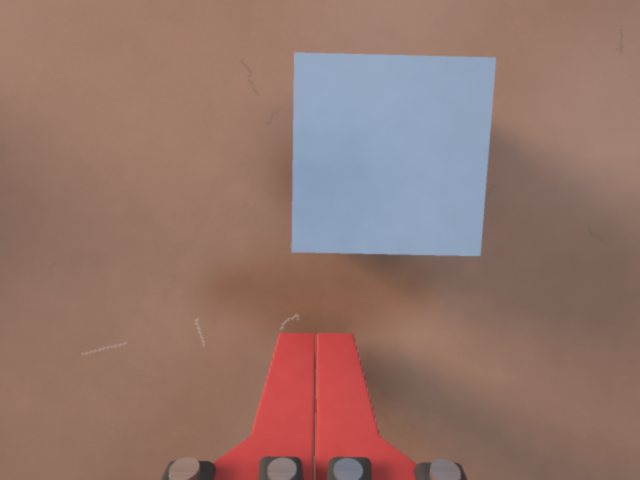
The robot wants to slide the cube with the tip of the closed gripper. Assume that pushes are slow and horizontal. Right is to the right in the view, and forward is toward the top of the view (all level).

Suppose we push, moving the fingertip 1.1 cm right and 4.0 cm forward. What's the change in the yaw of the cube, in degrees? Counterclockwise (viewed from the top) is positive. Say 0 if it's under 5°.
0

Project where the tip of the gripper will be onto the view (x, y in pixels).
[361, 199]

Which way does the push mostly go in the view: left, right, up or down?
up

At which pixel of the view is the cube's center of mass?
[376, 161]

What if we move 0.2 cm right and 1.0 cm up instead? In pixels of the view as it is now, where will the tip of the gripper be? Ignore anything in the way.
[323, 366]
